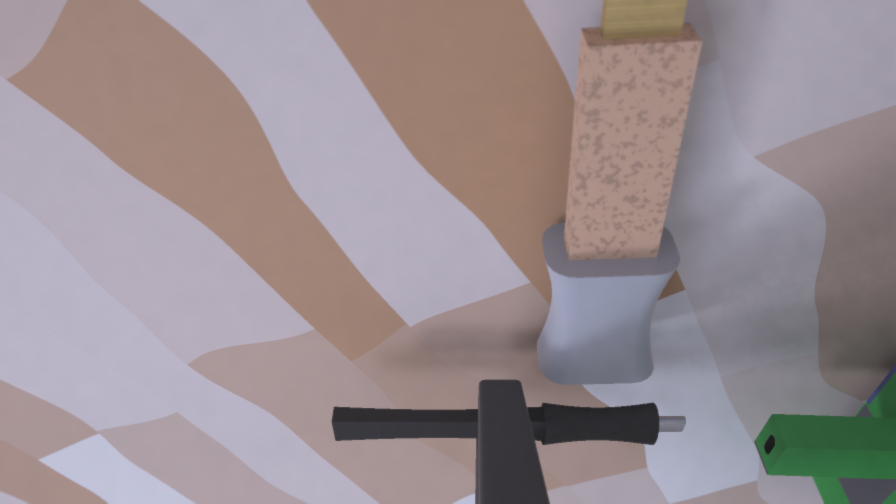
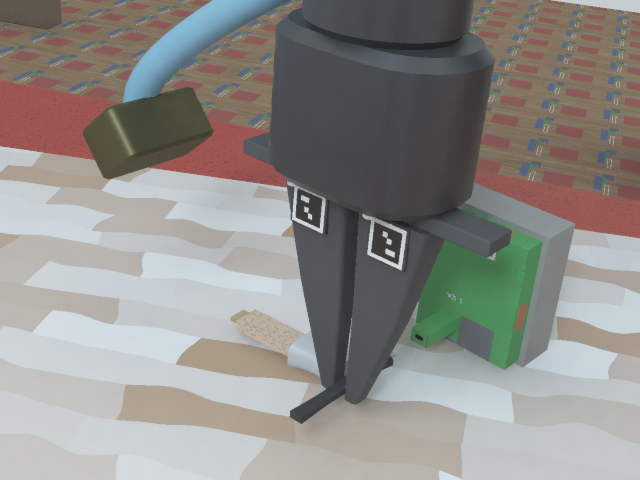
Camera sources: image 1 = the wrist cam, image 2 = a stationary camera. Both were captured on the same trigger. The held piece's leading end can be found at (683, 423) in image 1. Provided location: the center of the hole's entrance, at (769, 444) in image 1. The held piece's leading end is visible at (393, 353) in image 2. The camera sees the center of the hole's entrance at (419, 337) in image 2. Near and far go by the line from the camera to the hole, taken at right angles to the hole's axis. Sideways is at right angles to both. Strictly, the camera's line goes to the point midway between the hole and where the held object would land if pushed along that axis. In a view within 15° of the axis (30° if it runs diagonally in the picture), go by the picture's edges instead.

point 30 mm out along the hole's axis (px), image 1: (600, 439)
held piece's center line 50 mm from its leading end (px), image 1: (399, 423)
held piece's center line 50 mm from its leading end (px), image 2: (315, 404)
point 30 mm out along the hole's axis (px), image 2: (374, 364)
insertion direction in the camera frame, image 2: [0.68, -0.29, 0.67]
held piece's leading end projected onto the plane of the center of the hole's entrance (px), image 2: (415, 340)
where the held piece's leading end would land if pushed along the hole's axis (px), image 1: (768, 426)

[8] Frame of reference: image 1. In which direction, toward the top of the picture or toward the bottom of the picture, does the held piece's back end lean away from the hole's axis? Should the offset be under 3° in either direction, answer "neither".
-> neither

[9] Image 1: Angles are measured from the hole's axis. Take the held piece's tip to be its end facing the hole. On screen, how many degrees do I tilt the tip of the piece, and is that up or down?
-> 2°, down

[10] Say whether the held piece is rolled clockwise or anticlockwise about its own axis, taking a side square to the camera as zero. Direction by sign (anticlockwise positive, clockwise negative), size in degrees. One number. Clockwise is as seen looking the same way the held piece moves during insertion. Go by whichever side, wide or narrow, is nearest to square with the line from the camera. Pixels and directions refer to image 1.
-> 34

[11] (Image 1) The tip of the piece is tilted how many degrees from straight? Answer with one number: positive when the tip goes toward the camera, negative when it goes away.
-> +2°

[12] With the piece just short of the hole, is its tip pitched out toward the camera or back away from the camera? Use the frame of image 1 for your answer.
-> Out toward the camera

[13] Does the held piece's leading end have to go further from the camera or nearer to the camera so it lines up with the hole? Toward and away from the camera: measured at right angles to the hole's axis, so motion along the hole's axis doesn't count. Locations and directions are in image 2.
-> nearer

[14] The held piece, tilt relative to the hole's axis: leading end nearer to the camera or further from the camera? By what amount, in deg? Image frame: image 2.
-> further, 2°

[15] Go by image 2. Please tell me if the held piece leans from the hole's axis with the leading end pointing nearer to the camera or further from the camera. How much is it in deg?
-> further, 2°
